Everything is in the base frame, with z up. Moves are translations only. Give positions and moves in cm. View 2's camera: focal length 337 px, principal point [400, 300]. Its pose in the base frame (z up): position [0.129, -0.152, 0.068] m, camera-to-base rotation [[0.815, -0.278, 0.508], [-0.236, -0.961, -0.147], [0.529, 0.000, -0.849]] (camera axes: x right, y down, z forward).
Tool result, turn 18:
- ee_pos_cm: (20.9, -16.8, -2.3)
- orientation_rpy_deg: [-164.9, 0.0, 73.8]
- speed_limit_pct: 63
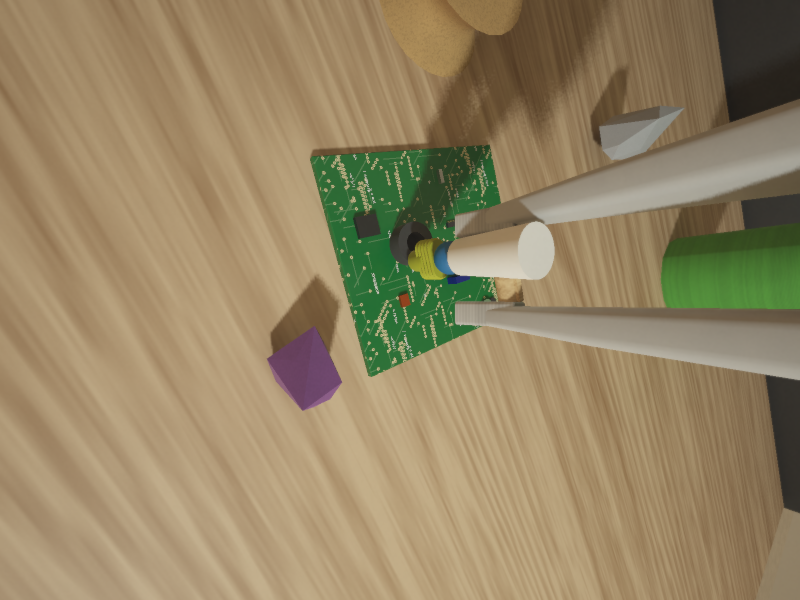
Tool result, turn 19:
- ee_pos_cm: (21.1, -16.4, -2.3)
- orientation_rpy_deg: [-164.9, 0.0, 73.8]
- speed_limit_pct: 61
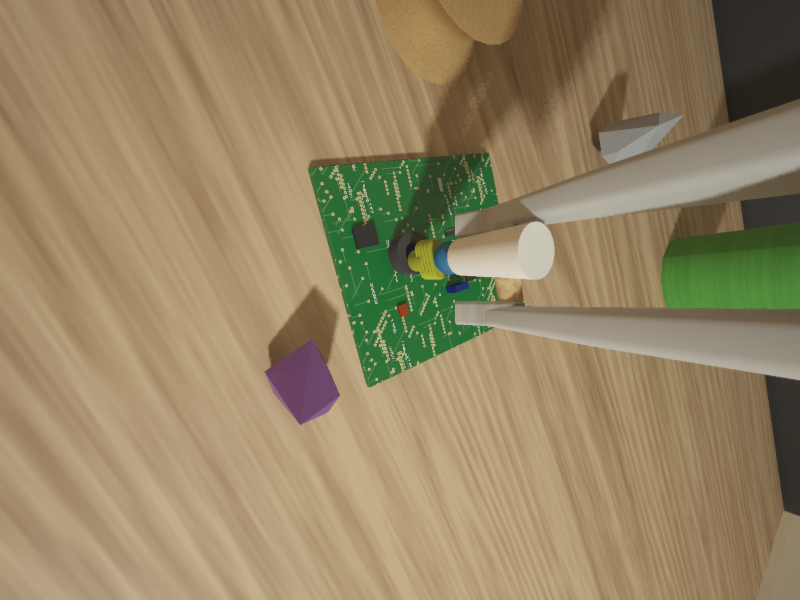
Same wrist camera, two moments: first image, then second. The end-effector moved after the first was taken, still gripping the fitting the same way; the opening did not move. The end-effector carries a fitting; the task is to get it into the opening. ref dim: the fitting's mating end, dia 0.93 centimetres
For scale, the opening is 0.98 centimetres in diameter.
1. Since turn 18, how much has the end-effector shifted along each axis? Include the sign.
(0.2, 0.4, 0.0)
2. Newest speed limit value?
61%
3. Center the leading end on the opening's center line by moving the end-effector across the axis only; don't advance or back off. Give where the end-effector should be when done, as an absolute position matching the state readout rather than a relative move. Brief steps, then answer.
Now at (21.1, -16.4, -2.3)
Move by (0.2, 0.3, 0.0)
x: 21.1 + 0.2 = 21.3
y: -16.4 + 0.3 = -16.1
z: -2.3 + 0.0 = -2.3
So: (21.3, -16.1, -2.3)
